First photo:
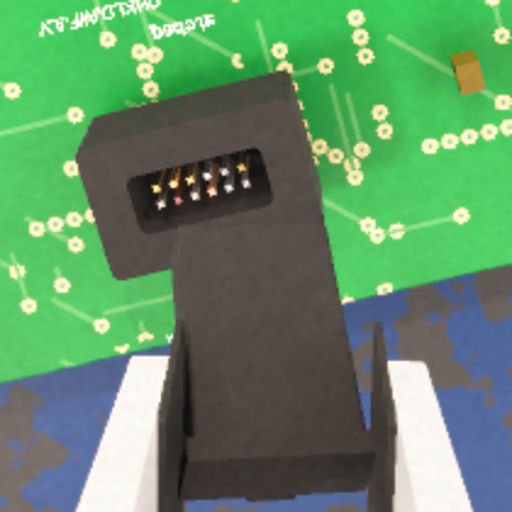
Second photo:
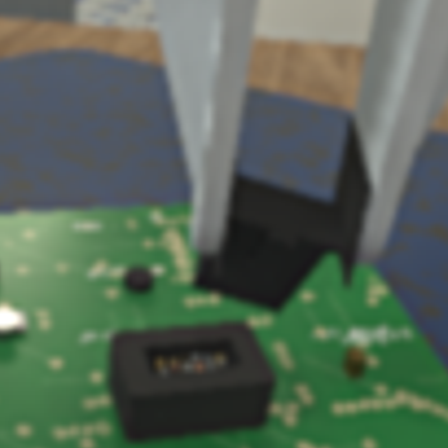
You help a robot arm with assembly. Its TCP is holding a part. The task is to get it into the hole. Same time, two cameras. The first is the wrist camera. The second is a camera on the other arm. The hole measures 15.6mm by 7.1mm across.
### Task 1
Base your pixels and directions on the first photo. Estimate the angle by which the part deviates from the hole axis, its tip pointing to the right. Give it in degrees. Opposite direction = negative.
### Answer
-11

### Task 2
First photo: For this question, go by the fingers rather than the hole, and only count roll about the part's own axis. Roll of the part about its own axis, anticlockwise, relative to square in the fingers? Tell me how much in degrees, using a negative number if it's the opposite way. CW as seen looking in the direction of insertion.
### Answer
-9

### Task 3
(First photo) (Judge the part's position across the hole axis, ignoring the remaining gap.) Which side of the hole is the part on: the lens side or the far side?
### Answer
the lens side

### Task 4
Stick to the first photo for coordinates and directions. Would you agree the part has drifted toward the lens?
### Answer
Yes

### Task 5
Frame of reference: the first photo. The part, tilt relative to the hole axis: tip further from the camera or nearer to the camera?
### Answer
nearer

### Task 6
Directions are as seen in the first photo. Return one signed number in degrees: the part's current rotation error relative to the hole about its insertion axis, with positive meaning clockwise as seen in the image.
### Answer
22
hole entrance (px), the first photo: (200, 191)
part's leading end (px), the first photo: (247, 242)
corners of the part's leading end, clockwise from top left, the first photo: (176, 222), (327, 221), (315, 261), (169, 263)
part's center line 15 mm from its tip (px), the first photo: (266, 379)
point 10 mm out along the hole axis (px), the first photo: (193, 229)
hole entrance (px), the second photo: (192, 355)
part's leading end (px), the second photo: (238, 284)
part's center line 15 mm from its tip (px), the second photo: (267, 241)
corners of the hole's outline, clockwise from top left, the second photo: (141, 346), (230, 338), (243, 364), (152, 374)
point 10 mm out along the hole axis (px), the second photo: (199, 307)
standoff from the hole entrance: 1.5 cm
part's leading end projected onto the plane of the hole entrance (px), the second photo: (227, 355)
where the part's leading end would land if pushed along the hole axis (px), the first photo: (251, 185)
